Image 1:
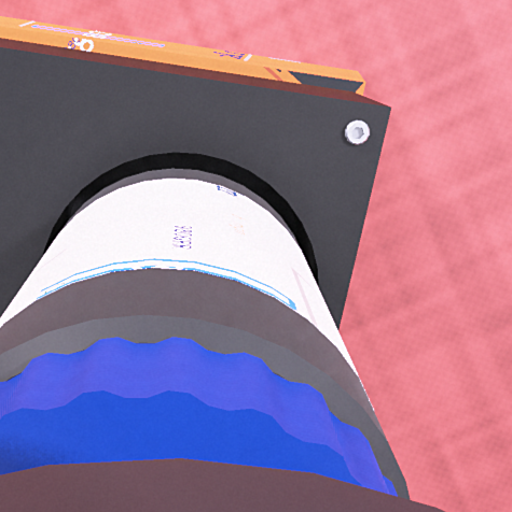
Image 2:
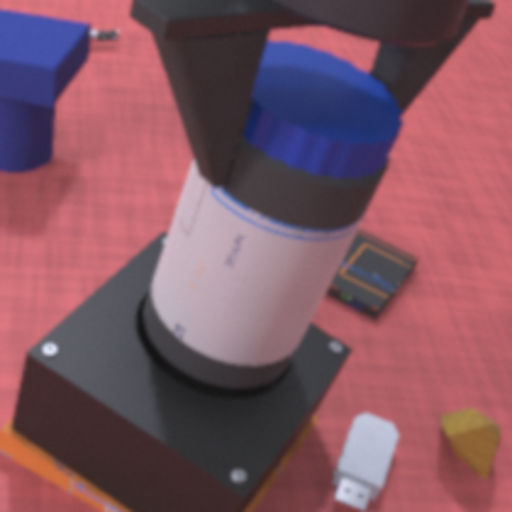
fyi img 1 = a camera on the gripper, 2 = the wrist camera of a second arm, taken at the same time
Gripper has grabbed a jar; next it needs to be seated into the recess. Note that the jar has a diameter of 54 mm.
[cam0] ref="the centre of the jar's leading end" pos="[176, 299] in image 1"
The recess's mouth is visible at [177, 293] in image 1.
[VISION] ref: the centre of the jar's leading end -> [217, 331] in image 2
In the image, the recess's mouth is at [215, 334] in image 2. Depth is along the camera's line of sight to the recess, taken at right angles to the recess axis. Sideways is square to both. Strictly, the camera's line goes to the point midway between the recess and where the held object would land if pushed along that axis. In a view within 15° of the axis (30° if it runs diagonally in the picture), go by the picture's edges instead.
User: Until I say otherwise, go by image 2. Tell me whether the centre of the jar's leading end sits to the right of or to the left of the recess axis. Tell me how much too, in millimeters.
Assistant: Right, 0.5 mm

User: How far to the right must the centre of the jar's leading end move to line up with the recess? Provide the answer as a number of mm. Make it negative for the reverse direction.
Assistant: -0.5

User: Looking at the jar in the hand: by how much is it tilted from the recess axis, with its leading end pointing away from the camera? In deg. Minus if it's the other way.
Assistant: 0

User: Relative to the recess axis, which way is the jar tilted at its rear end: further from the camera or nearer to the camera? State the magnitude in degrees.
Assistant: 0 degrees

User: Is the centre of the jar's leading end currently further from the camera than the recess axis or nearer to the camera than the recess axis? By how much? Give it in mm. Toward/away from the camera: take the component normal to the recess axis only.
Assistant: Nearer, 0.4 mm
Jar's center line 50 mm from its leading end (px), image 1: [166, 401]
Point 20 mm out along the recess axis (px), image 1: [175, 325]
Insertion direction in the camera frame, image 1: [0.05, -0.35, 0.94]
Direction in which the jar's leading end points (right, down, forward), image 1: [0.05, -0.35, 0.94]
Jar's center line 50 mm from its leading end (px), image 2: [262, 225]
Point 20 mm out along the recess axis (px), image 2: [231, 295]
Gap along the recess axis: 2.4 mm
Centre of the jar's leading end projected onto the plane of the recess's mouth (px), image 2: [215, 336]
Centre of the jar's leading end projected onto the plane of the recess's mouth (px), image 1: [176, 296]
